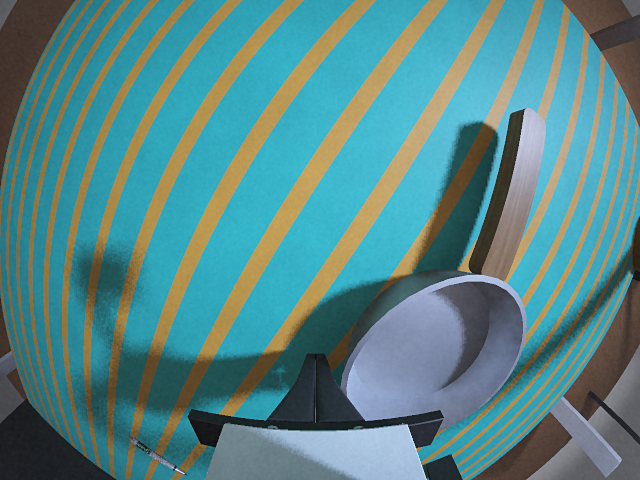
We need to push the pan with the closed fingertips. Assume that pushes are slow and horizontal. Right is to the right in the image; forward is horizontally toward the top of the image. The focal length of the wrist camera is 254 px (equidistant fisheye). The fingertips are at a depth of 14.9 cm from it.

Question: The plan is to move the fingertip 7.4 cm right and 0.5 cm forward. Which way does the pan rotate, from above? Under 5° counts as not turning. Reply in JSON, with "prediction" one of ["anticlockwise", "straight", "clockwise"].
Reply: {"prediction": "straight"}

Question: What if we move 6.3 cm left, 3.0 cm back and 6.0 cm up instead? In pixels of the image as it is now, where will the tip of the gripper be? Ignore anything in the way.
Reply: [202, 447]
